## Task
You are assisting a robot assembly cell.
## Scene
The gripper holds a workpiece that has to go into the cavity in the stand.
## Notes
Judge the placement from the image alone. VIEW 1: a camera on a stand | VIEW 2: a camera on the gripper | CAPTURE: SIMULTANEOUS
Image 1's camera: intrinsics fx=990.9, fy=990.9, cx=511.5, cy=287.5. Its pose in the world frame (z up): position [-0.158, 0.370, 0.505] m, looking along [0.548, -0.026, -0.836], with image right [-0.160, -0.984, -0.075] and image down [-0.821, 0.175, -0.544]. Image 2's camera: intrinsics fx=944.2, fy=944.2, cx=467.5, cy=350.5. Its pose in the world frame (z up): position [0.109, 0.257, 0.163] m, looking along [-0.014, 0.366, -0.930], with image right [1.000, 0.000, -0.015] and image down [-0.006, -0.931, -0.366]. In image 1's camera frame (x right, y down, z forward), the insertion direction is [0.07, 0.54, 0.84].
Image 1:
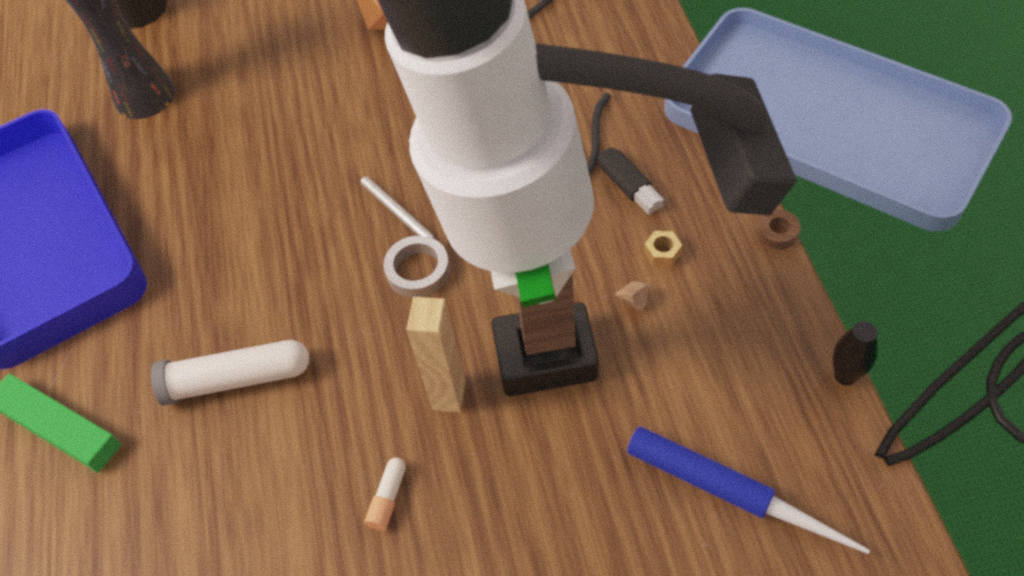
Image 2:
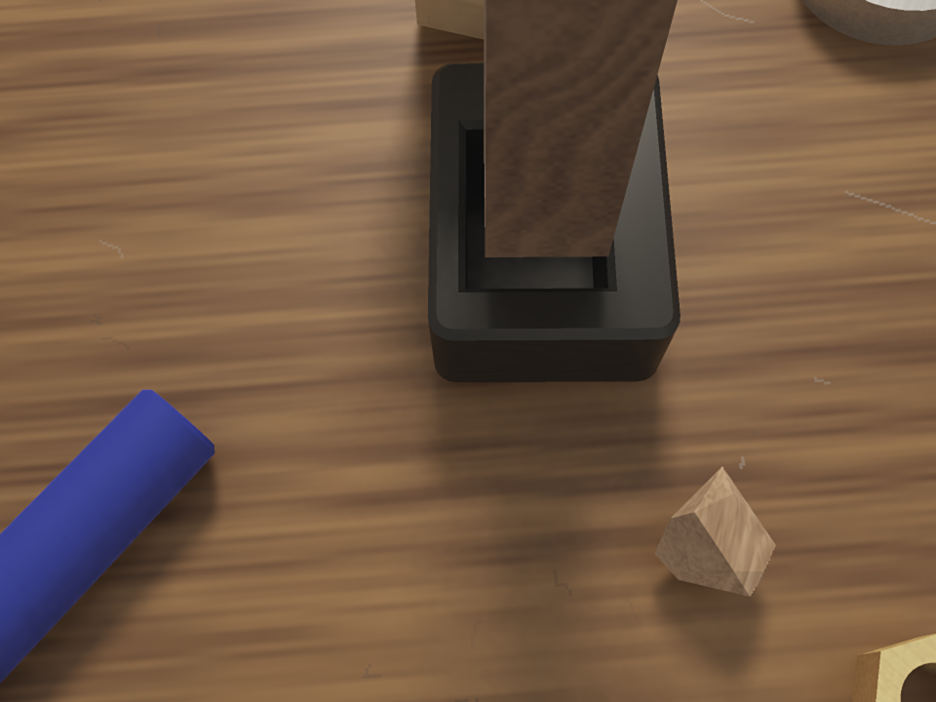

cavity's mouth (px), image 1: [549, 341]
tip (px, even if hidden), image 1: [547, 336]
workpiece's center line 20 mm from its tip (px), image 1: [546, 317]
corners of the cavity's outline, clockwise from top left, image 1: [518, 329], [573, 319], [581, 355], [525, 365]
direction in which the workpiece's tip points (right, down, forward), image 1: [0.07, 0.54, 0.84]
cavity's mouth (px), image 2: [534, 202]
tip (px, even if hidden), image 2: [543, 185]
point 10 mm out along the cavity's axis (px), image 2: [538, 170]
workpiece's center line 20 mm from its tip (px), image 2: [552, 113]
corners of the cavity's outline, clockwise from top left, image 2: [465, 125], [599, 124], [609, 284], [465, 285]
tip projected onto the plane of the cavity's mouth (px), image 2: [542, 199]
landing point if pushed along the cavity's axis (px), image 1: [548, 340]
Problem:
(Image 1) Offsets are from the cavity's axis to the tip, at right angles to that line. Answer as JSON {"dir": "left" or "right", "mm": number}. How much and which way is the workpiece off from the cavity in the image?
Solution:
{"dir": "left", "mm": 0.7}
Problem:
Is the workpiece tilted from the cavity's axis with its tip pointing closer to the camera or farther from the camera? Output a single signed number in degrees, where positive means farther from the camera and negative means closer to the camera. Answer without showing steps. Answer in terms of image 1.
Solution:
0.0
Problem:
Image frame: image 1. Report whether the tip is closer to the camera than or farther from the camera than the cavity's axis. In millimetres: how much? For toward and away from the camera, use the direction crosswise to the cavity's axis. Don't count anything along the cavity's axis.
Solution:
1.2 mm farther
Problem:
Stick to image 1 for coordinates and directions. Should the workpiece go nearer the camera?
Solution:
Yes
